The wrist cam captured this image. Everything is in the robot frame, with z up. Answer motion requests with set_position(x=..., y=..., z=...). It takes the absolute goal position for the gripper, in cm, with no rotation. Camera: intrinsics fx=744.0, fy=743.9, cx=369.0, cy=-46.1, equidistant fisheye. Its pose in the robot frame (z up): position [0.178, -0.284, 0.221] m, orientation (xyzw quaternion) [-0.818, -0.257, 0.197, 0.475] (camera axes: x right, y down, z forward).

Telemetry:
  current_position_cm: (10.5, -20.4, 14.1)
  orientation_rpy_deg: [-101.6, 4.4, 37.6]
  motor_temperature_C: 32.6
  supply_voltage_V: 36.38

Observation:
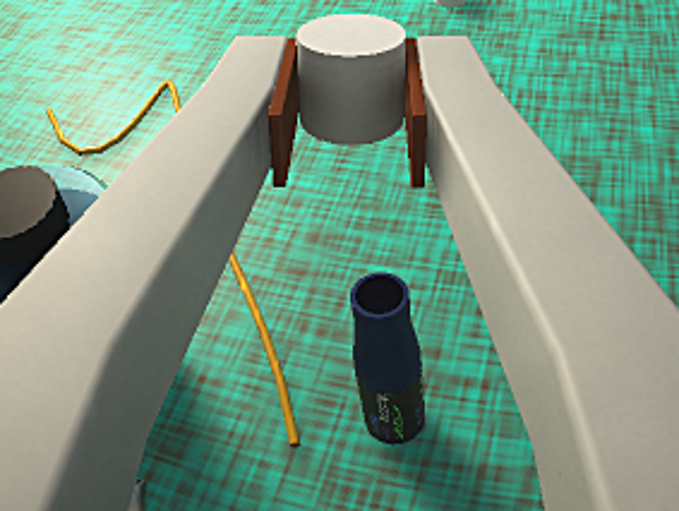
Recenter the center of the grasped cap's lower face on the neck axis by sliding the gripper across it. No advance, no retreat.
set_position(x=10.1, y=-19.8, z=14.1)
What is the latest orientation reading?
[-101.6, 4.4, 37.6]
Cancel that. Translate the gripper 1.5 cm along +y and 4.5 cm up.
set_position(x=10.5, y=-18.9, z=18.6)
